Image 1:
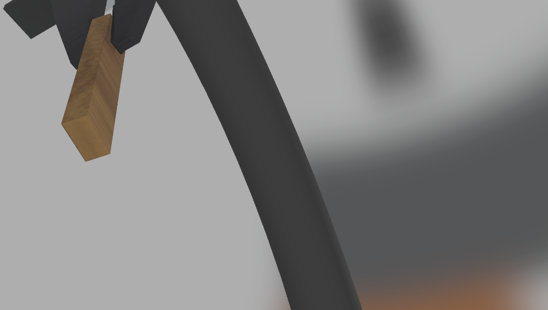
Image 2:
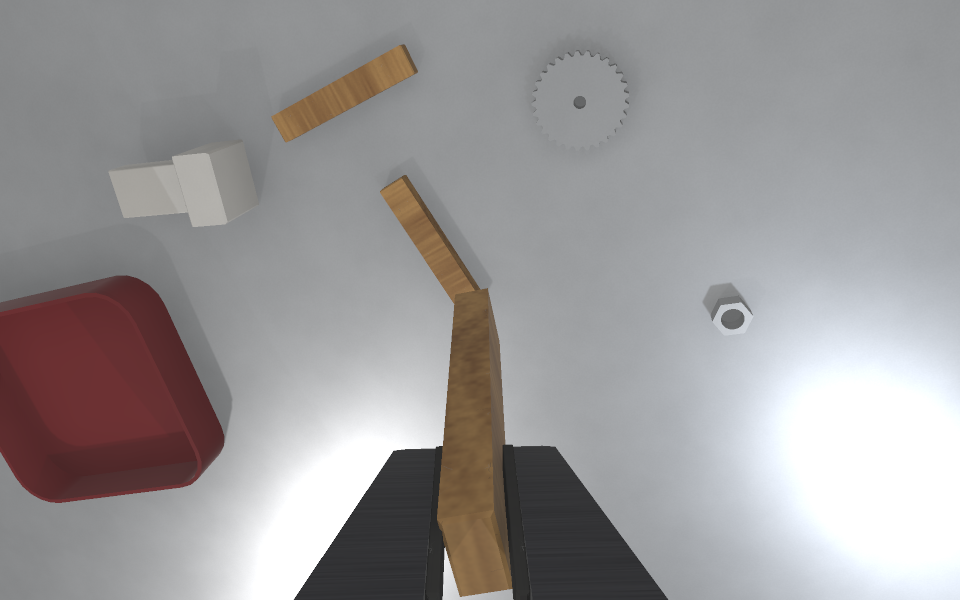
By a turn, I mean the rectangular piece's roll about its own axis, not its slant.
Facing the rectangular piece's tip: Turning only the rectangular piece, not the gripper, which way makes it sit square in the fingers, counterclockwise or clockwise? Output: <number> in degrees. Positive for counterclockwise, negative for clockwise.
+11
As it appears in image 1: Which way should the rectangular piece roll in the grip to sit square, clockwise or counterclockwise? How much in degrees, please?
counterclockwise, 11°
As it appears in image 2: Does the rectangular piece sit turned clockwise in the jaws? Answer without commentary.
no
